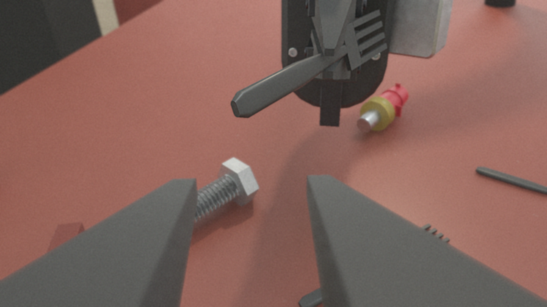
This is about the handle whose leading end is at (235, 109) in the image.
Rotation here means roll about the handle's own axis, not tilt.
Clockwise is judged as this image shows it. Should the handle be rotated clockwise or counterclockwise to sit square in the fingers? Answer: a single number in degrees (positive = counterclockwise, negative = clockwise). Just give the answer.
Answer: -20
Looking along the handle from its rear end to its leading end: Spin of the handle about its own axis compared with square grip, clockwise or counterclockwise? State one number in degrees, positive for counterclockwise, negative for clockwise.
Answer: -20
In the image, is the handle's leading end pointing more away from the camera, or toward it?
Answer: Toward
